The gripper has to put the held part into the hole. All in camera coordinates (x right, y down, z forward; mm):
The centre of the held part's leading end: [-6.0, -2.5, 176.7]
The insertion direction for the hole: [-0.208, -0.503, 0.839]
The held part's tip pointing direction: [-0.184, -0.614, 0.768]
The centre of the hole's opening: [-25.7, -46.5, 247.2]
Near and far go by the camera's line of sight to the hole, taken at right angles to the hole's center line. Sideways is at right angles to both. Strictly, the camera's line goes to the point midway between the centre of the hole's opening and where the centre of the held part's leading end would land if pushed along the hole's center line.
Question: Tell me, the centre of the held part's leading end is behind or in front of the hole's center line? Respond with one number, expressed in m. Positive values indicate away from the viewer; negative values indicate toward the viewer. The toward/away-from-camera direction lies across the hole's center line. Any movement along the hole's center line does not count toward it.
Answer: 0.0020
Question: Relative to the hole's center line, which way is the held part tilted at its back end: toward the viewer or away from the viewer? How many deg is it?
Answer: 7° away
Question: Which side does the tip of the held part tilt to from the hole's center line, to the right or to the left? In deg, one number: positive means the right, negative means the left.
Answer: 3
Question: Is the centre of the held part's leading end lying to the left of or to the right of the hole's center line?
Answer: right
